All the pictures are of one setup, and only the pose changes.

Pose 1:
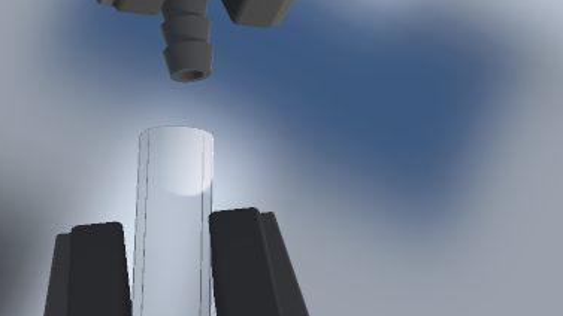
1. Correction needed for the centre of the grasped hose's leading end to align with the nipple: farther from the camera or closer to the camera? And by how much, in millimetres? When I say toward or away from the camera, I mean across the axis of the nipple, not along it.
closer, 1 mm
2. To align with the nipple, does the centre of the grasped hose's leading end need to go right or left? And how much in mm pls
right, 3 mm
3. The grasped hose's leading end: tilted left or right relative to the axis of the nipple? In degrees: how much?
right, 7°
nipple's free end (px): [190, 75]
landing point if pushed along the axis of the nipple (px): [171, 80]
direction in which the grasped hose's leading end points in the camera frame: [0.01, -0.91, 0.41]
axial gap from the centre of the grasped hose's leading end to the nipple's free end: 9 mm

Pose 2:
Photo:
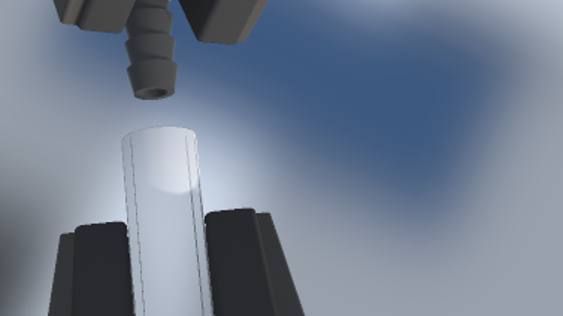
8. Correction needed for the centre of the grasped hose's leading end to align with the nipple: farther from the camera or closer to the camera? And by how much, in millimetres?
0 mm
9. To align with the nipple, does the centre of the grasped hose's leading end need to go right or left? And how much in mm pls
0 mm
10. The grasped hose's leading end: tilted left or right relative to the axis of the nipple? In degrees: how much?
0°
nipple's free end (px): [154, 93]
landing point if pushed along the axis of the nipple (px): [154, 93]
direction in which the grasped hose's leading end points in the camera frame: [-0.11, -0.91, 0.40]
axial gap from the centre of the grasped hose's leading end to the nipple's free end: 7 mm

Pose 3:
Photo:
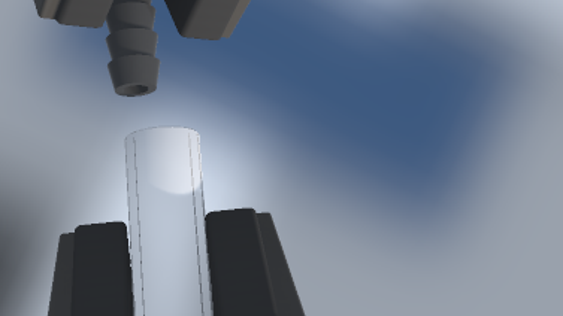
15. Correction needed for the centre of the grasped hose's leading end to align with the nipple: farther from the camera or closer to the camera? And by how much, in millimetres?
closer, 4 mm
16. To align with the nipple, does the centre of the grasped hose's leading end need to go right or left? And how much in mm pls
left, 3 mm
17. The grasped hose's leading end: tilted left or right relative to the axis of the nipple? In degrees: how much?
right, 1°
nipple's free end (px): [135, 89]
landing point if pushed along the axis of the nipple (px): [158, 95]
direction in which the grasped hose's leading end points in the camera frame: [-0.09, -0.92, 0.39]
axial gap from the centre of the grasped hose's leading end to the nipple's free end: 7 mm

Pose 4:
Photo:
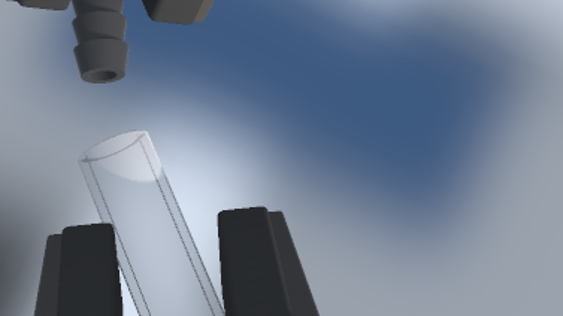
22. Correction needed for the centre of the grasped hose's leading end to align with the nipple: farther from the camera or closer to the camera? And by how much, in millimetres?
closer, 12 mm
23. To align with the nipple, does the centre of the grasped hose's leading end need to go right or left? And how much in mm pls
left, 1 mm
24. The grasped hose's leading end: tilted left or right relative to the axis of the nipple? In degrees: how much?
left, 18°
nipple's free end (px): [103, 75]
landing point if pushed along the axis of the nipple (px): [109, 101]
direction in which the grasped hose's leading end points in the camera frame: [-0.41, -0.85, 0.33]
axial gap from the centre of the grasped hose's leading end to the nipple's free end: 7 mm

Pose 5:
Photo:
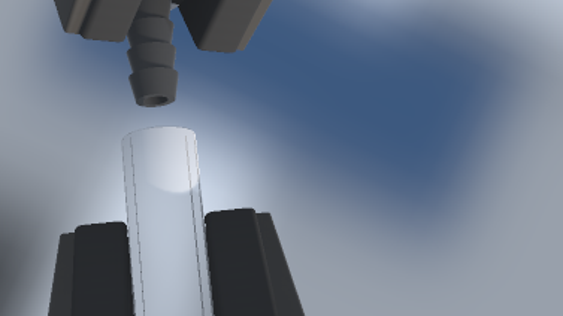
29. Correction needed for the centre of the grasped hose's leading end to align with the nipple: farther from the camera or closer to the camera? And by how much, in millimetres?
farther, 4 mm
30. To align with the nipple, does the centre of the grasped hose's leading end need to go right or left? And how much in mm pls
0 mm
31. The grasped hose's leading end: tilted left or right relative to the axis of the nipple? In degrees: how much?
0°
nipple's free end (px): [155, 100]
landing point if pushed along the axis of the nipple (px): [154, 91]
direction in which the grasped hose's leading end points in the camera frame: [-0.11, -0.91, 0.41]
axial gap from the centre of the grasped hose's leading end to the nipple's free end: 7 mm

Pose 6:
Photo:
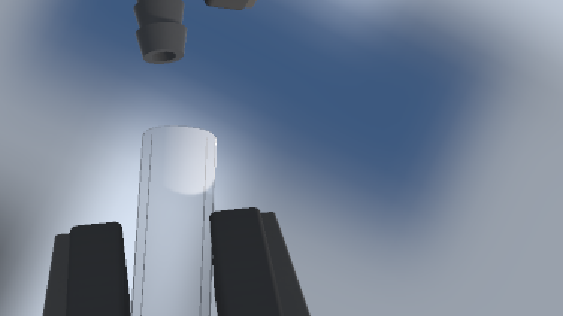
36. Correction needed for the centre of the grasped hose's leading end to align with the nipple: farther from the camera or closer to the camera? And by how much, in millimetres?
closer, 2 mm
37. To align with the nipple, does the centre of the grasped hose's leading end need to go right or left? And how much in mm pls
left, 1 mm
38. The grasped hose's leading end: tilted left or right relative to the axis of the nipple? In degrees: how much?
right, 8°
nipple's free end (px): [163, 56]
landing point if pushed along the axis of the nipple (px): [172, 60]
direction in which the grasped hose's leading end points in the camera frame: [0.03, -0.91, 0.42]
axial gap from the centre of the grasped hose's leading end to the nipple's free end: 13 mm

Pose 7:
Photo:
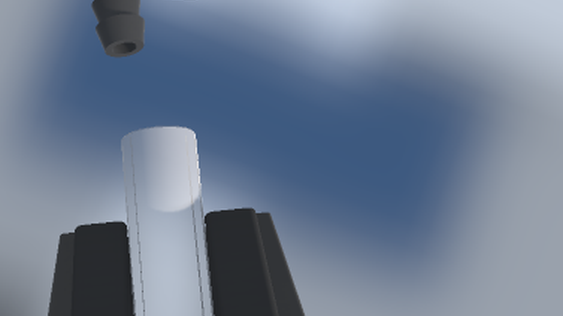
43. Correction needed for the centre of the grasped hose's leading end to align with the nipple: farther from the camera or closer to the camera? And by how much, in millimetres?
farther, 2 mm
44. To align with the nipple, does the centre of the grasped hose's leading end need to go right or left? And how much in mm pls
left, 3 mm
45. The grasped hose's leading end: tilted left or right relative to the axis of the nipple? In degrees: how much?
right, 6°
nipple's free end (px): [124, 48]
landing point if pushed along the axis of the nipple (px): [139, 40]
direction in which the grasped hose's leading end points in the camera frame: [-0.11, -0.91, 0.40]
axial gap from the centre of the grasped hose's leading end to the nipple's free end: 17 mm

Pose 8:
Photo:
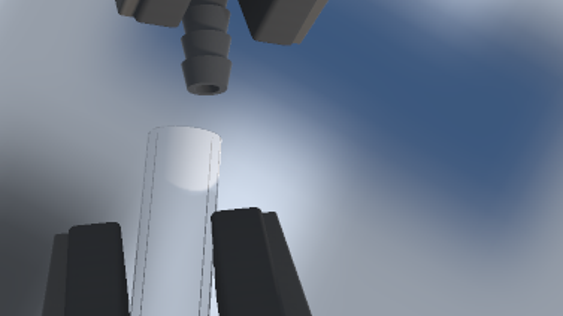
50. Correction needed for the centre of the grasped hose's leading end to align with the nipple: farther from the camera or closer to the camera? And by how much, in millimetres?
farther, 1 mm
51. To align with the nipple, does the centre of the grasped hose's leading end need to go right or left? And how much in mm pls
right, 4 mm
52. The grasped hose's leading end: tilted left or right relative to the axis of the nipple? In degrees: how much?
right, 5°
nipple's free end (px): [207, 89]
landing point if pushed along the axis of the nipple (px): [184, 87]
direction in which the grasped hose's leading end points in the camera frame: [0.06, -0.91, 0.41]
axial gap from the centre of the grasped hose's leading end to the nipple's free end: 8 mm
